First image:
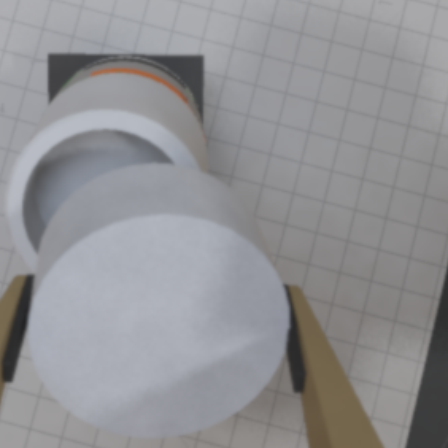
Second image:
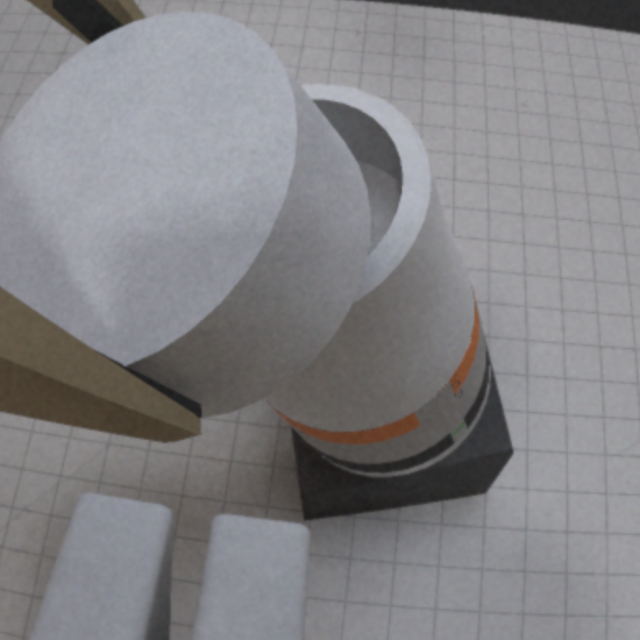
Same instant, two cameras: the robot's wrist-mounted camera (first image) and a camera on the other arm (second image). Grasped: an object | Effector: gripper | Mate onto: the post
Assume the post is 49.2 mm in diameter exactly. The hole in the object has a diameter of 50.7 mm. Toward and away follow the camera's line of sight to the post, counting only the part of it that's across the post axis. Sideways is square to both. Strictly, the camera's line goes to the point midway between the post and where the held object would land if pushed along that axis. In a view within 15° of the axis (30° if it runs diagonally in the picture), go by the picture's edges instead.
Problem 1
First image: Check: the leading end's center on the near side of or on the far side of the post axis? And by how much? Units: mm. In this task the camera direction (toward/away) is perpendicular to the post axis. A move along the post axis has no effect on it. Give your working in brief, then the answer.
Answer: The first image: leading end at (152, 268), post at (106, 211)
The second image: leading end at (209, 250), post at (284, 192)
Let g be the gap along the axis, d the offset away from the first image's camera, and s the offset to the right in the first image
s ≈ 12.8 mm
In the first image it looks 10.4 mm out along the axis: 0.32 g + 0.94 d - 0.1 s = 10.4
In the second image it looks -2.1 mm out along the axis: 0.63 g + 0.32 d - 0.71 s = -2.1
Solving: g = 5.8 mm, d = 10.5 mm
Answer: far side, 10.5 mm
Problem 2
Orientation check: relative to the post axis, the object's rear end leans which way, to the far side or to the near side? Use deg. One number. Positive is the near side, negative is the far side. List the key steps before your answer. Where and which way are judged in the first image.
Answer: Leading end at (152, 268)
20 mm back along its center line: (158, 316)
If it were straight, that would be at (150, 304)
The difference has a component of 11.5 px to the far side
At about 4.41 px/mm, that's 11.5 / 4.41 = 2.6 mm
Its rear end leans asin(2.6 / 20) = 7° that way, so its leading end points to the near side
Answer: -7
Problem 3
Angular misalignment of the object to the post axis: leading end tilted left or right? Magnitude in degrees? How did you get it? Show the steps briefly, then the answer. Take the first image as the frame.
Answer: Leading end at (152, 268)
20 mm back along its center line: (158, 316)
If it were straight, that would be at (150, 304)
The difference has a component of 9.8 px right
At about 4.73 px/mm, that's 9.8 / 4.73 = 2.1 mm
Its rear end leans asin(2.1 / 20) = 6° that way, so its leading end points left
Answer: left, 6°
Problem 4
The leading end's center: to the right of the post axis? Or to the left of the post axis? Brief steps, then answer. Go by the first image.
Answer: Leading end at (152, 268), post at (106, 211)
Gap along the axis ≈ 5.8 mm
Pushed straight on, it lands at (153, 258)
Its miss has a component of 53.2 px right
Scale that way ≈ 4.16 px/mm
Offset = 53.2 / 4.16 = 12.8 mm
Answer: right
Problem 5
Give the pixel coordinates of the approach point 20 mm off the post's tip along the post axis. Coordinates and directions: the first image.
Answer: (99, 240)
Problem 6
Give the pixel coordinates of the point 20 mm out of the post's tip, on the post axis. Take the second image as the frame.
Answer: (242, 118)
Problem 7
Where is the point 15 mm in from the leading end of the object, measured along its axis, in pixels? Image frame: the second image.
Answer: (157, 210)
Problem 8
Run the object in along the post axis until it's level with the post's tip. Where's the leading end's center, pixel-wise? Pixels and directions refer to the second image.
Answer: (223, 267)
